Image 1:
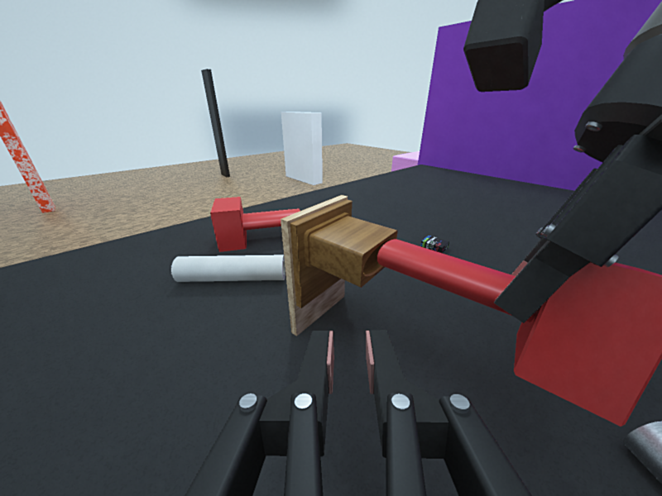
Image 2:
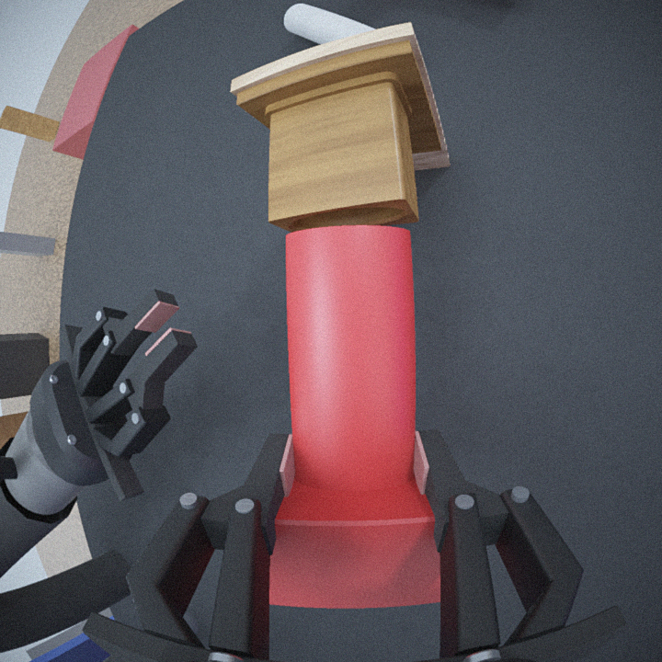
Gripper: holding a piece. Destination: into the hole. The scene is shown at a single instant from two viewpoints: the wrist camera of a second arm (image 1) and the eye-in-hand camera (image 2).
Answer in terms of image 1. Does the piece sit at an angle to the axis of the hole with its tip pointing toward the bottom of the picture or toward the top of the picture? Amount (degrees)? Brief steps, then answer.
Tip at (391, 252)
50 mm back along its center line: (473, 281)
If it were straight, that would be at (473, 281)
The difference has a component of 0.0 px toward the top of the picture
At about 1.82 px/mm, that's 0.0 / 1.82 = 0.0 mm
Its back end leans asin(0.0 / 50) = 0° that way
So: 0°

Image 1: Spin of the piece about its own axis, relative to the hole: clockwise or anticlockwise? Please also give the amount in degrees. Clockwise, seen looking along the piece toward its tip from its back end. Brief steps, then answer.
Across its tip, its midline runs from (387, 265) to (394, 239)
Matched to the hole, that would run from (389, 264) to (392, 240)
So it's rolled about 20° clockwise
So: 20° clockwise
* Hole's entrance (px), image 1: (380, 257)
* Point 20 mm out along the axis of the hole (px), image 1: (408, 267)
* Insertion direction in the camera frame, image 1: [-0.78, -0.30, 0.55]
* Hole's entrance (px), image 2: (345, 220)
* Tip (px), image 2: (347, 233)
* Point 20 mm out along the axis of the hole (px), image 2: (347, 279)
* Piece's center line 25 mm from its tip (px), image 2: (350, 314)
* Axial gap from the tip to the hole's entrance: 6.2 mm
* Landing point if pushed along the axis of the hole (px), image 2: (347, 215)
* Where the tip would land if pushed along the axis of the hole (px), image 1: (382, 249)
